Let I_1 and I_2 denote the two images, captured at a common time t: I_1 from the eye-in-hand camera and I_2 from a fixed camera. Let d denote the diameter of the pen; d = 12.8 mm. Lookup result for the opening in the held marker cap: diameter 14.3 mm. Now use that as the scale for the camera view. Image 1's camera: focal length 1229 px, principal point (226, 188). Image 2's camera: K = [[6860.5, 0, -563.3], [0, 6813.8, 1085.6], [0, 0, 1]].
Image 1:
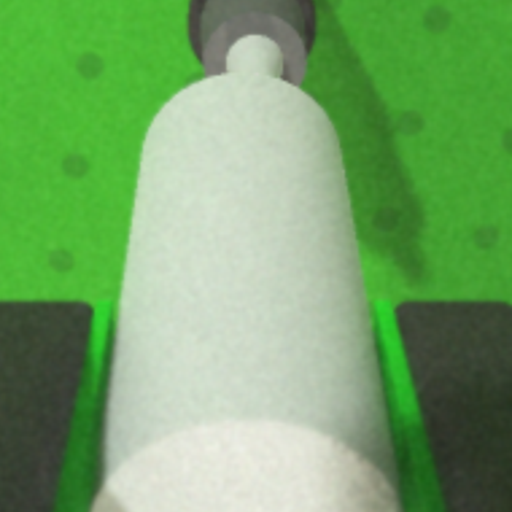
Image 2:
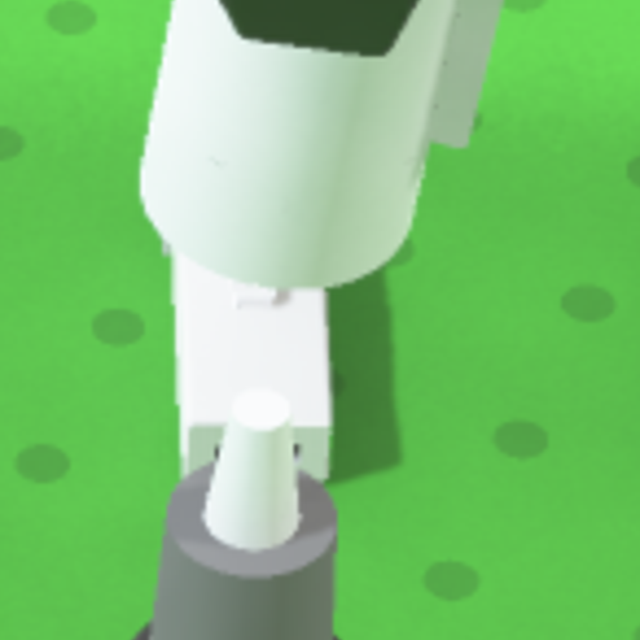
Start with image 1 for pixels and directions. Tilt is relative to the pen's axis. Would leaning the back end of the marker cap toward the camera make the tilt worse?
No
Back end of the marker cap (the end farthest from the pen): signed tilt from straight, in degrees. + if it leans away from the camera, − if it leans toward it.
5°
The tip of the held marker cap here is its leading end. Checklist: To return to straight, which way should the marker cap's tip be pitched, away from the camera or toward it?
The tip should be pitched 5° away from the camera.
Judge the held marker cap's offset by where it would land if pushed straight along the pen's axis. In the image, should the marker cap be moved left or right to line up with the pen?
Right
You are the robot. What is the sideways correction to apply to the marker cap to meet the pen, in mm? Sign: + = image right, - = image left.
+1.8 mm
